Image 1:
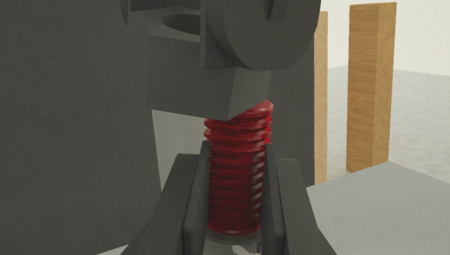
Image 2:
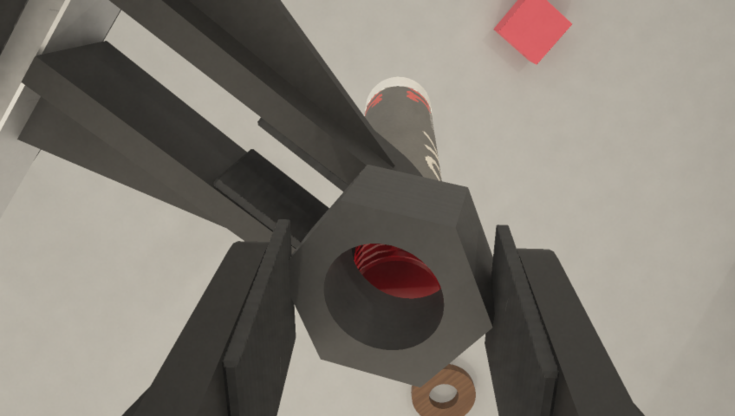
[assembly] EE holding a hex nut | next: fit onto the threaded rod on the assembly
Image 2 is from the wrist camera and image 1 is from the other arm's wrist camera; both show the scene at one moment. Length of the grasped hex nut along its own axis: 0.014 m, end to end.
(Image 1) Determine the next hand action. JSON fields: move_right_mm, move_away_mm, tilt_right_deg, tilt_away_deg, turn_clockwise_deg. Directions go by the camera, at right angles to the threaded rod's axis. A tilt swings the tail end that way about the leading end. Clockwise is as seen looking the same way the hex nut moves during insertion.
{"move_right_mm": 9.4, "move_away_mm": 5.4, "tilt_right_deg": -6, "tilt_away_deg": 10, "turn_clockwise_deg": 0}
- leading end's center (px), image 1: x=195, y=89
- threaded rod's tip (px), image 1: x=238, y=101
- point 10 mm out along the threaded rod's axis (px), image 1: x=241, y=56
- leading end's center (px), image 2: x=403, y=251
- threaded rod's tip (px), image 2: x=396, y=299
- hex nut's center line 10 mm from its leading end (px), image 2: x=388, y=285
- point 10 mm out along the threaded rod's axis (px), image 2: x=396, y=335
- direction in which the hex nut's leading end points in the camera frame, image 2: [0.25, -0.40, 0.88]
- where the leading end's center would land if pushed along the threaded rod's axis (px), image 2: x=403, y=240
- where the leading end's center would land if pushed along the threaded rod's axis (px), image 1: x=195, y=106

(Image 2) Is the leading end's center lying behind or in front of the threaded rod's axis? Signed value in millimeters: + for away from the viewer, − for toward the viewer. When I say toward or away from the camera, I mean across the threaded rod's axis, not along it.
-10.8

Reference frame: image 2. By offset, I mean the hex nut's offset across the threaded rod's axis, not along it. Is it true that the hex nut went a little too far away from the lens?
No

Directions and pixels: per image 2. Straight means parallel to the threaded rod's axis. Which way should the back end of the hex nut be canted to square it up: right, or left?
It should be canted right.

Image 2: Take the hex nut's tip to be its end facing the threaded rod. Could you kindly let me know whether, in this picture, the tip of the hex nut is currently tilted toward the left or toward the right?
The tip is tilted toward the right.
